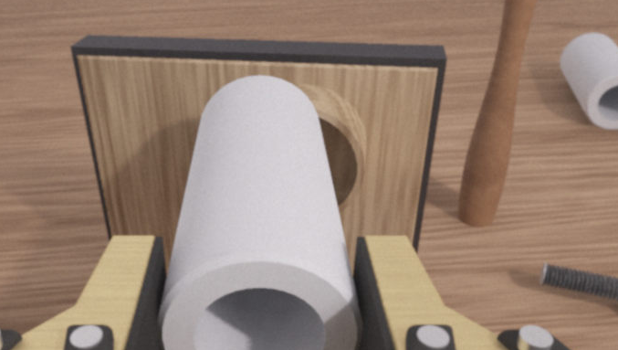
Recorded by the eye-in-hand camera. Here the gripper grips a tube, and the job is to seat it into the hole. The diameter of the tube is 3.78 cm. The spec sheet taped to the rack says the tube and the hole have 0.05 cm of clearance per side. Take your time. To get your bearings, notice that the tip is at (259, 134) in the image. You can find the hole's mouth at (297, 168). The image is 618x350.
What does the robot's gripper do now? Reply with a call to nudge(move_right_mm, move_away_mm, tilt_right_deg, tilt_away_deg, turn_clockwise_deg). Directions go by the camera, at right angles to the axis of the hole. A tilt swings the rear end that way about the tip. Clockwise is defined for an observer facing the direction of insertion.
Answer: nudge(14.9, 9.0, -10, 4, 0)
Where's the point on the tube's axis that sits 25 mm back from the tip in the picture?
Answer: (259, 171)
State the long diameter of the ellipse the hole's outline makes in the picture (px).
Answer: 118
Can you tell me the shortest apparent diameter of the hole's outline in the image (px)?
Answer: 104
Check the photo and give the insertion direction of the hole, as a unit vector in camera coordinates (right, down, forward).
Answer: [0.18, -0.54, 0.82]
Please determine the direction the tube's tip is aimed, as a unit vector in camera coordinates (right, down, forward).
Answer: [0.00, -0.54, 0.84]
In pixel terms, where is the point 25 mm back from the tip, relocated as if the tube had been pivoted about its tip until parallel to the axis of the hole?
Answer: (243, 172)
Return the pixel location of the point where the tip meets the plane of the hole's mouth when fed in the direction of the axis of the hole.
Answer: (261, 129)
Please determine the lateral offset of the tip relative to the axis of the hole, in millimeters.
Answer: 17
